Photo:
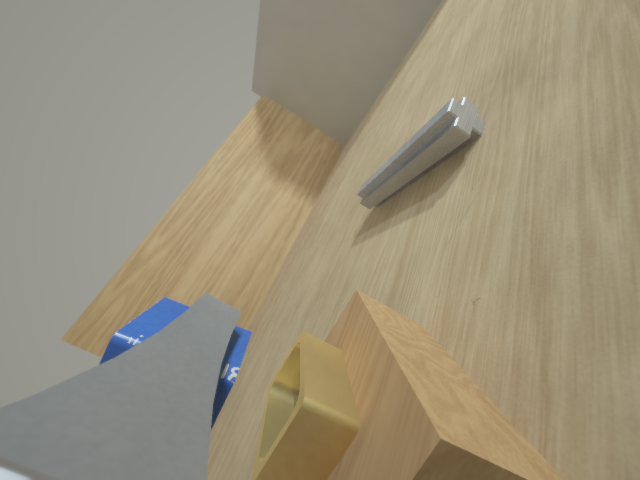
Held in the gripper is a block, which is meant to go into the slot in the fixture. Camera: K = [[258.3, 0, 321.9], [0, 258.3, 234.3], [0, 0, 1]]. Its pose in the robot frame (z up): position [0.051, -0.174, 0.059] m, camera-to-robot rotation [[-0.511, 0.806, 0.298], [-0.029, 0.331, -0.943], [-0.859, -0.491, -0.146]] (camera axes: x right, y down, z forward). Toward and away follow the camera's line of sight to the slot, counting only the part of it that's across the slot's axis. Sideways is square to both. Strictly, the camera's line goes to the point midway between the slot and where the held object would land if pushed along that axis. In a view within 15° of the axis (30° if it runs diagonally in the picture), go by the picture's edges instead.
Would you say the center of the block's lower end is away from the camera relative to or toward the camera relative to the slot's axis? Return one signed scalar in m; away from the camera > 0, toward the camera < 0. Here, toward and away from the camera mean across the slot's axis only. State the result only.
-0.005

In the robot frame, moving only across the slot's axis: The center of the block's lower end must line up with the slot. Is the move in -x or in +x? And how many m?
+x, 0.003 m

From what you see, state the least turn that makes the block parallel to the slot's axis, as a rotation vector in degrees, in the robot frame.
[1, -4, 0]

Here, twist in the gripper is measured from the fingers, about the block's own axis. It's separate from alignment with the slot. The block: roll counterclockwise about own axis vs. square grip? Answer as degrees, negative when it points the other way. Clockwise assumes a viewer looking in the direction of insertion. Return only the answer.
+12

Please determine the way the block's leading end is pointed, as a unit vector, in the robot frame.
[-0.07, -0.02, -1.00]

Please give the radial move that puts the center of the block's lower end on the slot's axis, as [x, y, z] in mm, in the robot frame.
[2.9, -4.0, 0.0]

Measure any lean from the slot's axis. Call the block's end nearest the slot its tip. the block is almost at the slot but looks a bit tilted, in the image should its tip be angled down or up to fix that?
its tip should be angled down.

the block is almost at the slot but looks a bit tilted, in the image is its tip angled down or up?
its tip is angled up.

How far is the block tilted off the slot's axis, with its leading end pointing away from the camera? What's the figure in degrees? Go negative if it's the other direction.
-2

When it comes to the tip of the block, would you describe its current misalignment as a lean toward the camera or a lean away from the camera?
Toward

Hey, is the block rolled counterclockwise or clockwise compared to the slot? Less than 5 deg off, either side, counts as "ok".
ok
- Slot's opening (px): (282, 392)
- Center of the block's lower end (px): (232, 377)
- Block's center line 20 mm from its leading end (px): (137, 342)
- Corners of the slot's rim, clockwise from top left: (300, 337), (299, 401), (256, 469), (270, 387)
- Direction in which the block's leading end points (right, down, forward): [0.89, 0.43, 0.14]
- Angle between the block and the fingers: 89 deg
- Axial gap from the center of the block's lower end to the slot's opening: 0.012 m
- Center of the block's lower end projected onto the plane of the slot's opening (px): (285, 401)
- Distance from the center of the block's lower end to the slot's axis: 0.005 m
